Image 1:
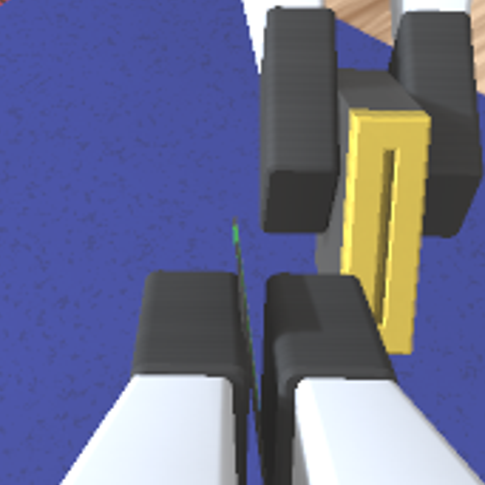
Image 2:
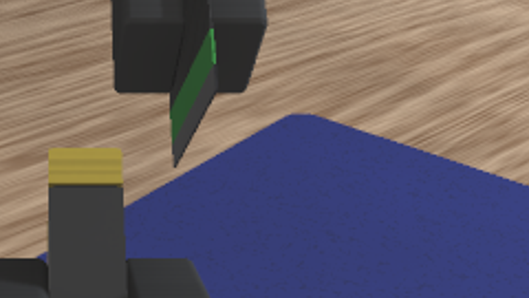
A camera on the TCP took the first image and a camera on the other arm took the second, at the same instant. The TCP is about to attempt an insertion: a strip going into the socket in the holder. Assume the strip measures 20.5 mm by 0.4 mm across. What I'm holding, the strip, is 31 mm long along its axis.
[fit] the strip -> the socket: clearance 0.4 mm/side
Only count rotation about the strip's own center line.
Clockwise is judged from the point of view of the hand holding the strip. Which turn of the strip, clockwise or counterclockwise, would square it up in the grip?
clockwise

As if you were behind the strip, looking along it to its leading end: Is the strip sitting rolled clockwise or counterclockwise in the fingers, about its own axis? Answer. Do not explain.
counterclockwise

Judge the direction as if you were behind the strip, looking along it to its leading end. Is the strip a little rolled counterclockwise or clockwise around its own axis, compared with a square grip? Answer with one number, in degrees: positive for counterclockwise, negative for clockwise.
9

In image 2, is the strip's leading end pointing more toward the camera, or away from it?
toward
